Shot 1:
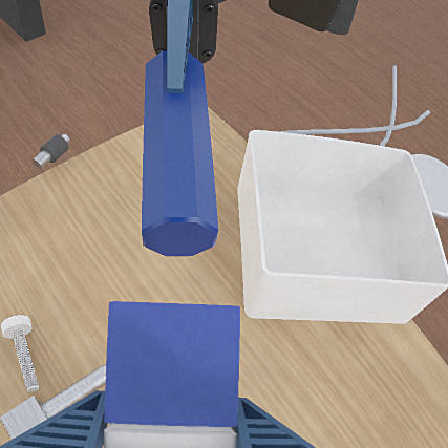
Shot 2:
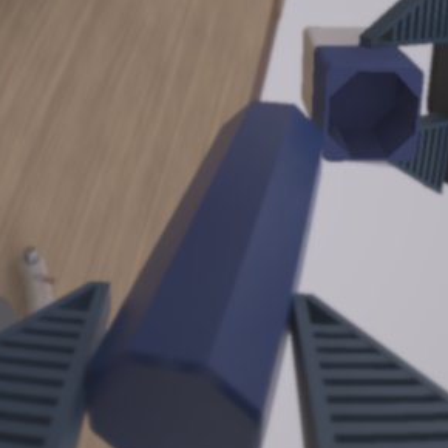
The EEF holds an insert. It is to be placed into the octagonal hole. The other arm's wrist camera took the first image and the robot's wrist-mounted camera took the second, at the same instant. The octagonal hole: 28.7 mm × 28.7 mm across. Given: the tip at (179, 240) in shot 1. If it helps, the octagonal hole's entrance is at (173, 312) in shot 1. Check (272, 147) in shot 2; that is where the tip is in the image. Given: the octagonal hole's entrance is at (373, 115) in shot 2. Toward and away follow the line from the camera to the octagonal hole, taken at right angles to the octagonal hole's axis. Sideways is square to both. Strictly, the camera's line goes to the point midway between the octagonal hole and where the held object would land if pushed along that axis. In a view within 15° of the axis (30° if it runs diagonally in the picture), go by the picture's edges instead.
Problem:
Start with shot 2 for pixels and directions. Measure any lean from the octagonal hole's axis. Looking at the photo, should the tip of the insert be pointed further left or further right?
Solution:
It should be pointed further left.

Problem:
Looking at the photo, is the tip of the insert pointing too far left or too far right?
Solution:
It's pointing too far right.

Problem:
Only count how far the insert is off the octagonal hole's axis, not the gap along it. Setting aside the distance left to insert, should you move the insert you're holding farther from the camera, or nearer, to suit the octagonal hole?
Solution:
Farther

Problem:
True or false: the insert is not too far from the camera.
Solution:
True

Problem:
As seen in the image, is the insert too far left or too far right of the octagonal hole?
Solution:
Too far left
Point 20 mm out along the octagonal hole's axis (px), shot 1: (175, 239)
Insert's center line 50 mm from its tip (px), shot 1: (176, 137)
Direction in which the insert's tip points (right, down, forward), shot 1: [0.01, 0.95, -0.32]
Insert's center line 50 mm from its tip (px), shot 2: (233, 254)
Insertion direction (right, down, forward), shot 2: [0.05, -0.42, 0.91]
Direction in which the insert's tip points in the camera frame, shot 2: [0.26, -0.45, 0.86]
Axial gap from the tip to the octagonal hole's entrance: 0.0305 m
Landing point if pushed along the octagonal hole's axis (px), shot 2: (265, 109)
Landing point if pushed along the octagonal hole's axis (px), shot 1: (177, 326)

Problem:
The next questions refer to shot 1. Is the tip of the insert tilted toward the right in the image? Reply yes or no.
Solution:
yes
